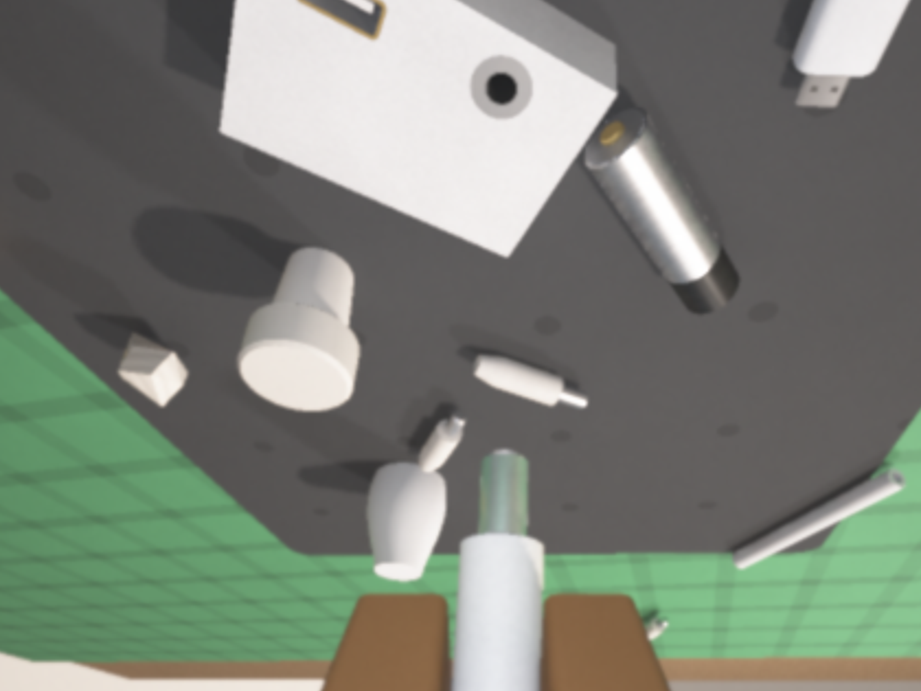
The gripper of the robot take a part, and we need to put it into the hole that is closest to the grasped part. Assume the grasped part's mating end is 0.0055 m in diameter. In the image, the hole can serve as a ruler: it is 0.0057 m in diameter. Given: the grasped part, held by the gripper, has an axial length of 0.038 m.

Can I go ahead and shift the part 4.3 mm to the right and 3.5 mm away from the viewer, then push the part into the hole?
No. That move goes the wrong way. Tilt the part's back end 6 degrees toward the viewer, pivoting on its tip. Move the part 4.3 mm to the left and 3.5 mm away from the viewer. Then guide it straight in.
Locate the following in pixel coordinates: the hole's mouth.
(501, 88)
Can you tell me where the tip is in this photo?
(505, 457)
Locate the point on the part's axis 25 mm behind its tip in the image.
(496, 675)
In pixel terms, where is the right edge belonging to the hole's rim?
(517, 90)
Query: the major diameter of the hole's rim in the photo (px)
33 px
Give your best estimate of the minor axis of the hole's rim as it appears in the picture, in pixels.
32 px
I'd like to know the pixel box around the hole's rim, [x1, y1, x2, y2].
[485, 71, 517, 104]
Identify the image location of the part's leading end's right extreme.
(521, 457)
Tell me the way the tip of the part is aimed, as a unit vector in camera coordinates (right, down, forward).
[0.04, -0.94, 0.35]
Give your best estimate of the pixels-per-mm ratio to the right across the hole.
5.7
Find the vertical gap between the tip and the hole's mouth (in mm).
76.5 mm
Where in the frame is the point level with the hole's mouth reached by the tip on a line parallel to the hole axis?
(528, 69)
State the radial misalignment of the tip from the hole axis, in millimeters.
5.6 mm
